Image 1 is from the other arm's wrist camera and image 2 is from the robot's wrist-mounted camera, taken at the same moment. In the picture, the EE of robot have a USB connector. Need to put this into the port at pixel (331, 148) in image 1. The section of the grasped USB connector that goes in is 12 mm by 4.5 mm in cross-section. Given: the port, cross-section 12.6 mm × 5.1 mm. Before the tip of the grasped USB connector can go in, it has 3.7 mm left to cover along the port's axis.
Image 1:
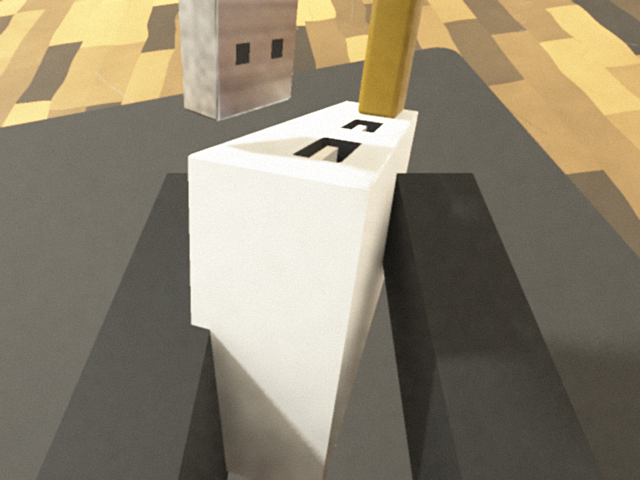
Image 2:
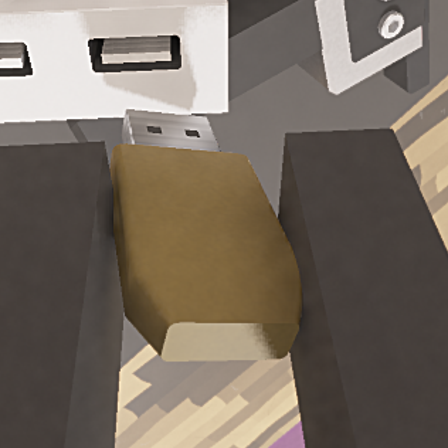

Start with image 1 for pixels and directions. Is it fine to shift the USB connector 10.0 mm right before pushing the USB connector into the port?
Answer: Not yet. Swing the USB connector's rear end 10° farther from the camera, pivoting on its leading end. Twist it 15° counterclockwise, as seen from its rear end. Then make that move, and slide it straight in.

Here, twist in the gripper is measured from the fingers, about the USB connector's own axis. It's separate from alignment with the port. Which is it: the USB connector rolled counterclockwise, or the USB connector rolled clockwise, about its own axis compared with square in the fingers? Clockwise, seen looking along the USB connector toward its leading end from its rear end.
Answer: Clockwise

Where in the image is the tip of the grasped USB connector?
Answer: (241, 104)

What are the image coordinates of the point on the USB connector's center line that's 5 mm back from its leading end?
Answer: (242, 53)

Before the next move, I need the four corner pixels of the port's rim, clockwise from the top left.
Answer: (290, 154), (323, 136), (363, 142), (340, 163)

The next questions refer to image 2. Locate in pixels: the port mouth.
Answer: (135, 54)

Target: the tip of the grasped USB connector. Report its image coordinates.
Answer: (164, 126)

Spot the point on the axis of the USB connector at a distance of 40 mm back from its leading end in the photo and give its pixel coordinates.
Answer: (228, 333)

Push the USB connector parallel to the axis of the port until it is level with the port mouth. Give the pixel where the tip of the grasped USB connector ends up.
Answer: (164, 112)

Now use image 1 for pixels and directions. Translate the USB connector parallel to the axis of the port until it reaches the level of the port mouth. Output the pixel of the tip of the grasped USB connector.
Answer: (240, 139)
